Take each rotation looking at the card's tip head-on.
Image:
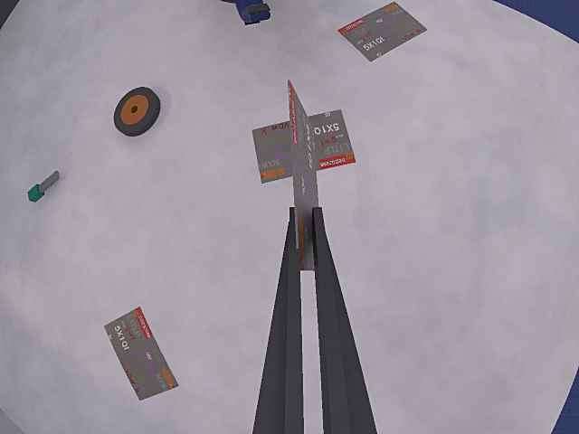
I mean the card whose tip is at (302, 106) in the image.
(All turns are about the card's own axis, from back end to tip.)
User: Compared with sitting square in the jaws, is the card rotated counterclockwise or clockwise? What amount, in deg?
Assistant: clockwise, 15°

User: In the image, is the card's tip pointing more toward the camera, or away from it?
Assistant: away
